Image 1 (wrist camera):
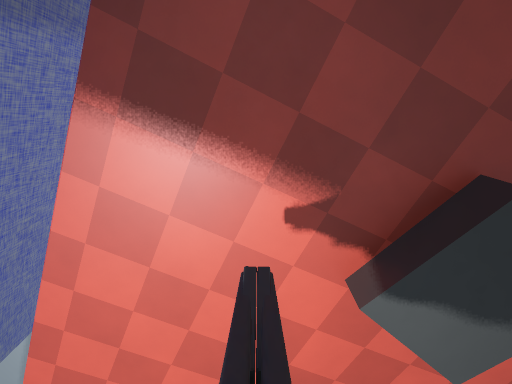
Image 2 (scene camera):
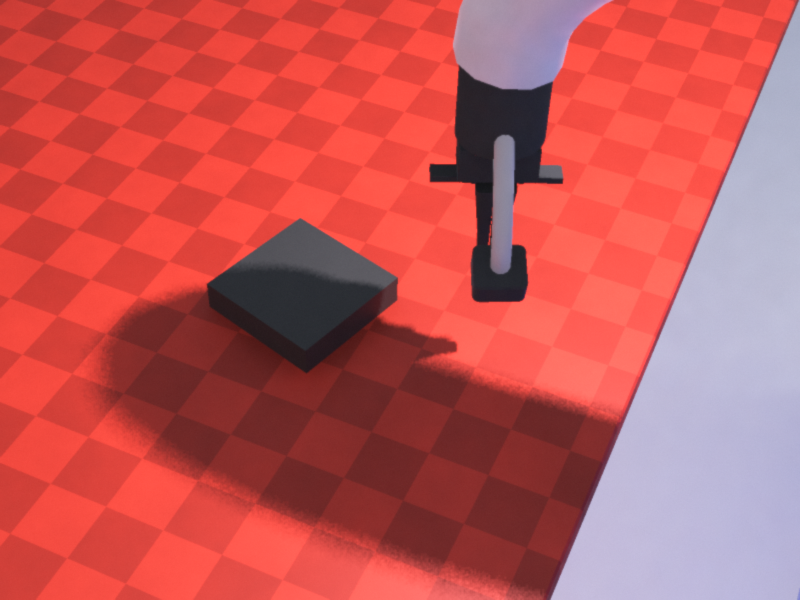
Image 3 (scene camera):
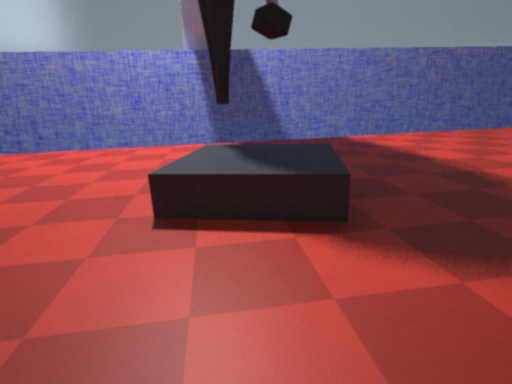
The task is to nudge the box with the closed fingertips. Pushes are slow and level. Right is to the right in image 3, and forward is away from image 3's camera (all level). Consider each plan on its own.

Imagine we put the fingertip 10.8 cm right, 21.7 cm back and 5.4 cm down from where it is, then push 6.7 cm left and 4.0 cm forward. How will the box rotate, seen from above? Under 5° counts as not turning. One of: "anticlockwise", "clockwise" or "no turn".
clockwise

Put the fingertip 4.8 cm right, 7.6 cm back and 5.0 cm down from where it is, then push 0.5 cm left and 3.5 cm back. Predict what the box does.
It slides along with almost no turn.

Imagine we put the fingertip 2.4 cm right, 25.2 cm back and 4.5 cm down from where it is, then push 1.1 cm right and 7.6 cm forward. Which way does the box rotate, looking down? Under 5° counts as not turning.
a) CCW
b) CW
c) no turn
c

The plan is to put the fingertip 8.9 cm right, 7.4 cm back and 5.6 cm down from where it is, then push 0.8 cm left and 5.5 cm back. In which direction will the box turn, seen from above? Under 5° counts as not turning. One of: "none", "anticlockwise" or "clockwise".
clockwise

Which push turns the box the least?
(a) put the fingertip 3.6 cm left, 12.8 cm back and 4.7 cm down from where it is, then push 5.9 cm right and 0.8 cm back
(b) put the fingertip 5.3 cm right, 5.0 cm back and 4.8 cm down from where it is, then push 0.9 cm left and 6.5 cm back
(b)

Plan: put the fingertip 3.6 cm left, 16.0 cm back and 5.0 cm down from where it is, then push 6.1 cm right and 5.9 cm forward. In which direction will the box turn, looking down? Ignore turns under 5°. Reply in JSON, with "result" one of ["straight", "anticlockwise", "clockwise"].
{"result": "clockwise"}

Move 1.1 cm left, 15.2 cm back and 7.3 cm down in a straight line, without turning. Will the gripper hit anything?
Yes

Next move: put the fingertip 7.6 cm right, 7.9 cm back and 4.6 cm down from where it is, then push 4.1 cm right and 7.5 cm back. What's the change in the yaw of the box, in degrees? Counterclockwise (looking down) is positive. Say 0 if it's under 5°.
-34

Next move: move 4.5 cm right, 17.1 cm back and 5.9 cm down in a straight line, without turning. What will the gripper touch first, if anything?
The box

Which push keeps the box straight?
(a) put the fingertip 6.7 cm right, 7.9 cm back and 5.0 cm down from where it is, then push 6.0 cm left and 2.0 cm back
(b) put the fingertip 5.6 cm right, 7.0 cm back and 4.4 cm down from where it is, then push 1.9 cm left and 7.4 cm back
(b)
